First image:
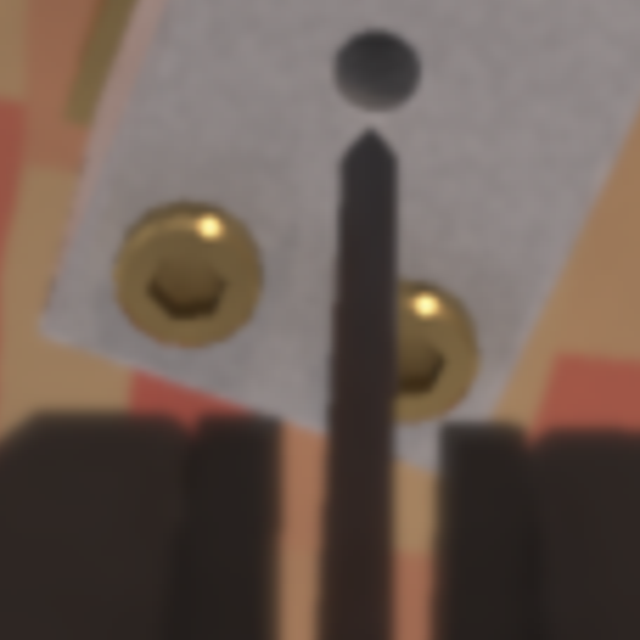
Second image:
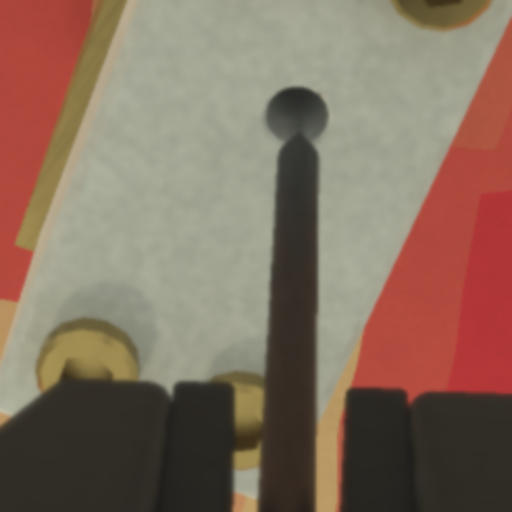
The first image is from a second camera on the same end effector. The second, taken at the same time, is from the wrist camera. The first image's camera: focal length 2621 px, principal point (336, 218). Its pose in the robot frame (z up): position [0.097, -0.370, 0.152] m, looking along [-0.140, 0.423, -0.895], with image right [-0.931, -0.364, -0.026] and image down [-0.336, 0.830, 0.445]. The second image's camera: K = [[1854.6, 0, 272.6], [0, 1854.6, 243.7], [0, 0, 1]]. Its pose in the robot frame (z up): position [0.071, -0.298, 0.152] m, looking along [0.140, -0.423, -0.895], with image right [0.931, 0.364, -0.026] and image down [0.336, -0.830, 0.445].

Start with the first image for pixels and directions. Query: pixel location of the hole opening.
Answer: (376, 74)

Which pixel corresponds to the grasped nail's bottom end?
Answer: (371, 129)

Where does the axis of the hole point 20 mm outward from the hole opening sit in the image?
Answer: (368, 330)

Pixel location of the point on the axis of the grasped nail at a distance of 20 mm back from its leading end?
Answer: (361, 405)

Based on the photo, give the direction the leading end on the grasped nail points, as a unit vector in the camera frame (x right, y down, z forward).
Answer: [0.03, -0.44, 0.90]

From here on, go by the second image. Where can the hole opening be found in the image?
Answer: (297, 117)

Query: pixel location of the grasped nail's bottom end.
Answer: (299, 133)

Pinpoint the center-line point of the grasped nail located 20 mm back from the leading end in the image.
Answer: (292, 326)

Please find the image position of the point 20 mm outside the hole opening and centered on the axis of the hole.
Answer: (290, 294)

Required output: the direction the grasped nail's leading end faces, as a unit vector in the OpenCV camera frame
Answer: [0.03, -0.45, 0.89]

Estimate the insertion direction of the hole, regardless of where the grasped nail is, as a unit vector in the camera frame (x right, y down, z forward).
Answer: [0.03, -0.44, 0.90]

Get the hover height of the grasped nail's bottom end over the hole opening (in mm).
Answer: 3.7 mm

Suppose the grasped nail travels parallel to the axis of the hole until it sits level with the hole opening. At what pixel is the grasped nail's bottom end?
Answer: (299, 106)

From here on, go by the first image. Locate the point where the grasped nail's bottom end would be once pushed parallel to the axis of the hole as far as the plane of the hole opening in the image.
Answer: (372, 89)

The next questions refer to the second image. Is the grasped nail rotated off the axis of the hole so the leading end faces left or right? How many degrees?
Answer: 0°

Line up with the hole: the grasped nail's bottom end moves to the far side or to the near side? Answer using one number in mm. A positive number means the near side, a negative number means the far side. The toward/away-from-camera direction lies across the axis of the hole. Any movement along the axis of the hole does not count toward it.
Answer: -0.6

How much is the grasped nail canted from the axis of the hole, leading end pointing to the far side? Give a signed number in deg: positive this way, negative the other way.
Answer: 0

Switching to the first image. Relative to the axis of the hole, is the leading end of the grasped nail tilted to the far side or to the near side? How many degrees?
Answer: 0°
